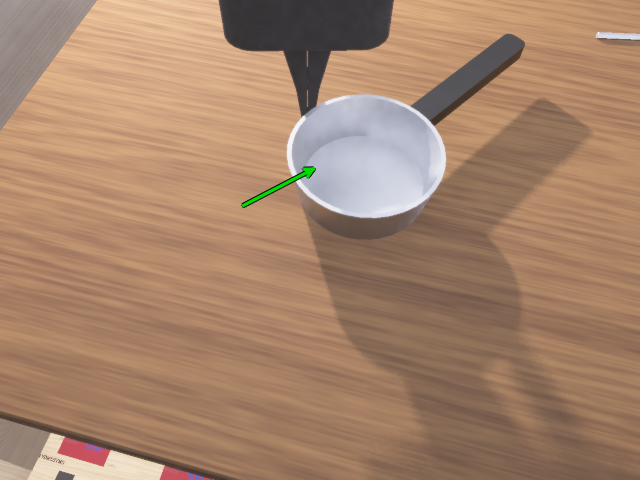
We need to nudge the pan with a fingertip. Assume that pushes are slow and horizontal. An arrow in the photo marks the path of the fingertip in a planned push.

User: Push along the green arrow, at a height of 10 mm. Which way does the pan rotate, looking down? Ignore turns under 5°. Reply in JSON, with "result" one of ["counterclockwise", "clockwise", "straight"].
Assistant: {"result": "clockwise"}

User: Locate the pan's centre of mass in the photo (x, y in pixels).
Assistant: [374, 164]
